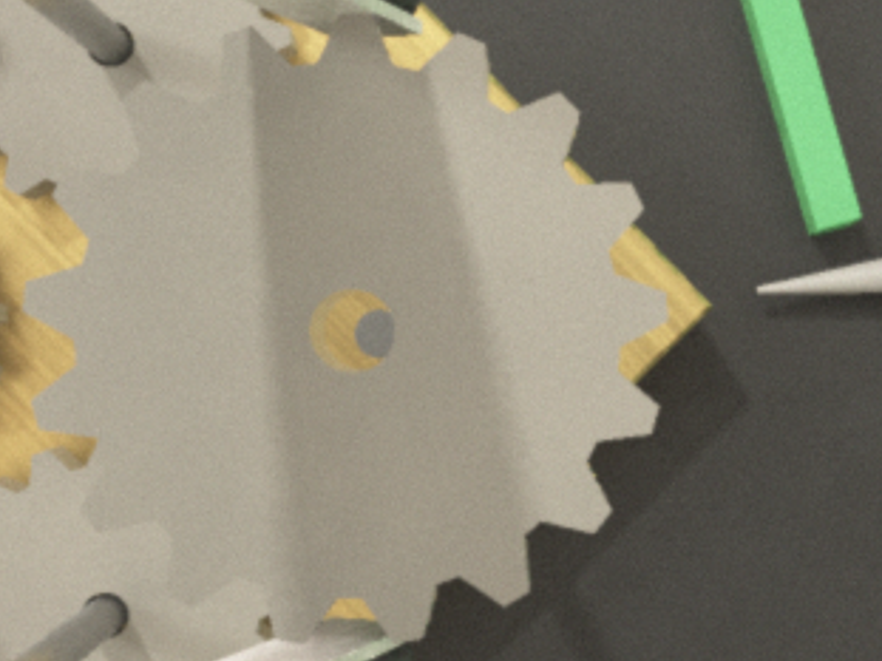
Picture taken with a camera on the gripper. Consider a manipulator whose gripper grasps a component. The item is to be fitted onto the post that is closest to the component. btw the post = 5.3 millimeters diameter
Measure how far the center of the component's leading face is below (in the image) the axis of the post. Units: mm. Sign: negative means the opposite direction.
-0.2
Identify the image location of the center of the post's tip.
(379, 333)
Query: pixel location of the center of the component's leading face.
(364, 331)
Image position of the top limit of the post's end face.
(379, 309)
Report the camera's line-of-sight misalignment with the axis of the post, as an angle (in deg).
3
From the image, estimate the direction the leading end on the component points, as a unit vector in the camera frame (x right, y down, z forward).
[-0.10, -0.02, 0.99]
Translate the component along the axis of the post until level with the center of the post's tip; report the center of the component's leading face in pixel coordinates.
(387, 332)
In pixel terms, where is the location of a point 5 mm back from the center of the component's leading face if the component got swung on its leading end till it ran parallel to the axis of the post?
(360, 330)
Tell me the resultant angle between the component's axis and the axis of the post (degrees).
3
